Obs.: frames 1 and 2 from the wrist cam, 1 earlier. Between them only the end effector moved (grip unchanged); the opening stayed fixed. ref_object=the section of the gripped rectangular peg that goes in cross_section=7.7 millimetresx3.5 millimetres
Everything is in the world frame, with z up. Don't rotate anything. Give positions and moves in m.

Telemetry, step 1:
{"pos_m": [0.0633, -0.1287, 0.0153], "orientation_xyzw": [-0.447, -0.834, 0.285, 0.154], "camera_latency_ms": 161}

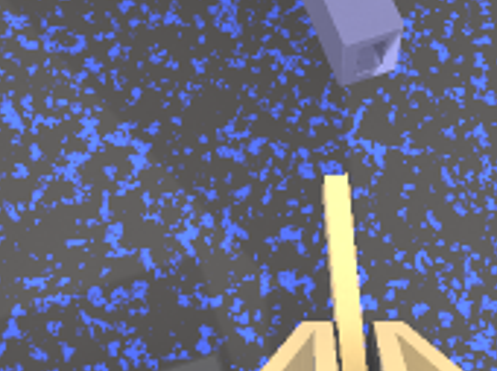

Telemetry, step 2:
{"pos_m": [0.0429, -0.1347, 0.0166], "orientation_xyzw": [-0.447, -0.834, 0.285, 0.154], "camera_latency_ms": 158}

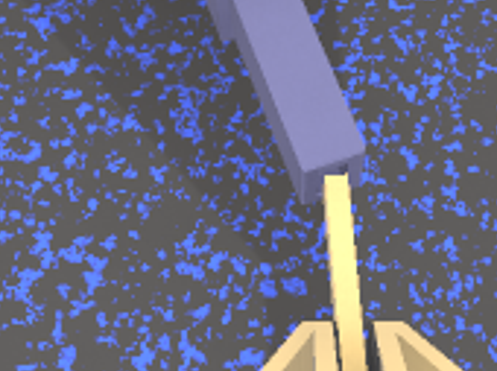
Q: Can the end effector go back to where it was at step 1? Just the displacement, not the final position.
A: [0.0204, 0.0060, -0.0013]
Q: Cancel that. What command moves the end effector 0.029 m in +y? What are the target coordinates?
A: [0.0429, -0.1057, 0.0166]
